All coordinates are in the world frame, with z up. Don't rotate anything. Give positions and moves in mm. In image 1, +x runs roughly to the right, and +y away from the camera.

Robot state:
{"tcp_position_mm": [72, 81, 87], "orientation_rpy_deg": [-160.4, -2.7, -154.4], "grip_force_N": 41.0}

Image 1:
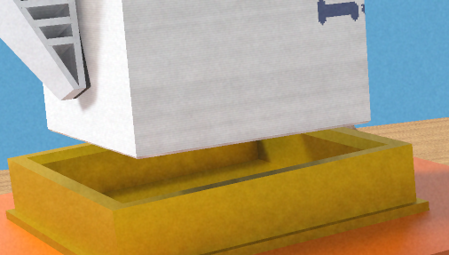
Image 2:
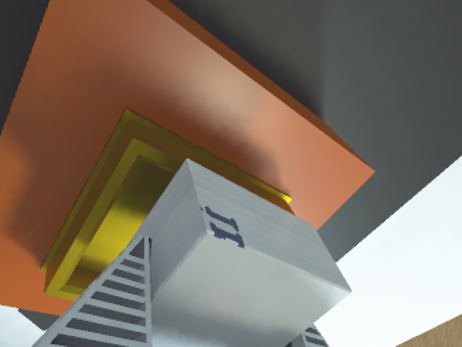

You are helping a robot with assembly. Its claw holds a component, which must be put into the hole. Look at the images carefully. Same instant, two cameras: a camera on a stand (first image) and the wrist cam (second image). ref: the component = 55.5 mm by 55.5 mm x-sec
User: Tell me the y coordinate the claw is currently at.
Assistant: 81 mm
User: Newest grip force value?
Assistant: 41.0 N
